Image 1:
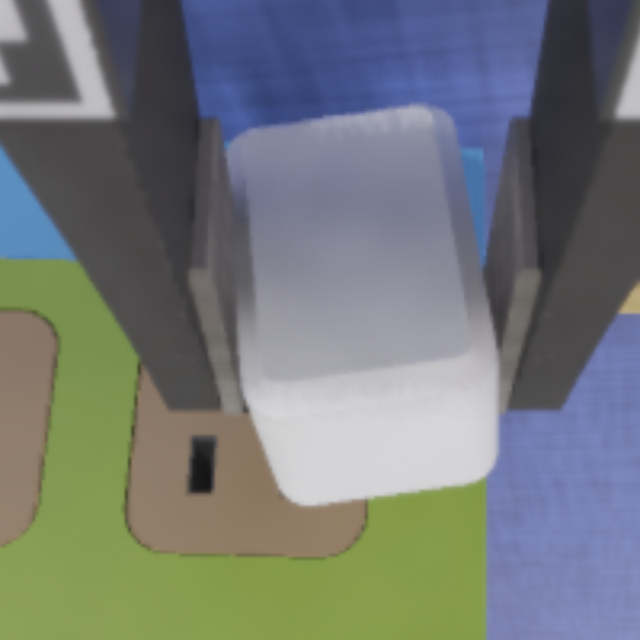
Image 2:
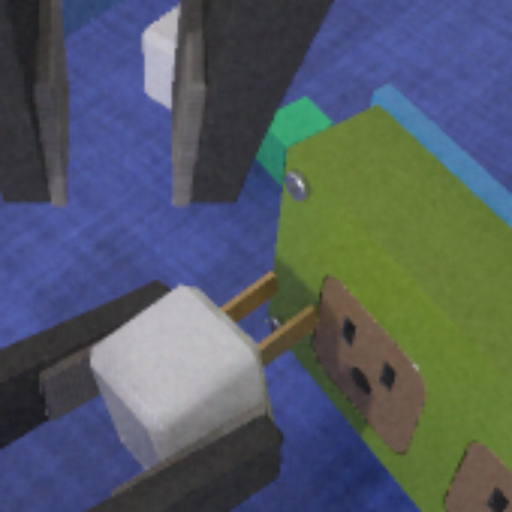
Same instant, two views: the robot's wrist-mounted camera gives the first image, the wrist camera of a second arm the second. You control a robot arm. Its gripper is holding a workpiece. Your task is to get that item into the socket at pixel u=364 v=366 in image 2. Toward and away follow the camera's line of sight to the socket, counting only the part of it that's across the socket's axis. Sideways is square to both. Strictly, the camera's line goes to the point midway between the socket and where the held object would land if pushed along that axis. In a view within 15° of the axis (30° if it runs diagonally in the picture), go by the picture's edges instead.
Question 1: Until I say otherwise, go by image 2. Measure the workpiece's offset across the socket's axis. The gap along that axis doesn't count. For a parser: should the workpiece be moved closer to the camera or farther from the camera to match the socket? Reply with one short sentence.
It should be moved closer to the camera.
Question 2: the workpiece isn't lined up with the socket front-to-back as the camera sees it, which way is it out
back, away from the camera
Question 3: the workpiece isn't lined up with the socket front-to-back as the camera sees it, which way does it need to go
forward, toward the camera
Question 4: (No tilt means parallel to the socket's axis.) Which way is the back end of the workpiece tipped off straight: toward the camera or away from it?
The back end is tipped away from the camera.
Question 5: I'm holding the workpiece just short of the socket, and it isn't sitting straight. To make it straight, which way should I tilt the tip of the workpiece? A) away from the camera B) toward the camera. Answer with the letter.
A
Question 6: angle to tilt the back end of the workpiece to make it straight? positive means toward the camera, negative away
+3°
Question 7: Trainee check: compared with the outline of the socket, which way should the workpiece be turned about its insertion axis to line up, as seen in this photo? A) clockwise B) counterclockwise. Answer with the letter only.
A
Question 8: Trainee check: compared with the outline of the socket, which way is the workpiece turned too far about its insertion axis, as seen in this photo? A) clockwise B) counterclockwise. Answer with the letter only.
B
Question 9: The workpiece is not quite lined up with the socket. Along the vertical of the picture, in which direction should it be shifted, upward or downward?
Downward
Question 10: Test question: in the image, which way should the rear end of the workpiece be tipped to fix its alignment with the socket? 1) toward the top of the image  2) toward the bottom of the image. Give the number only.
1
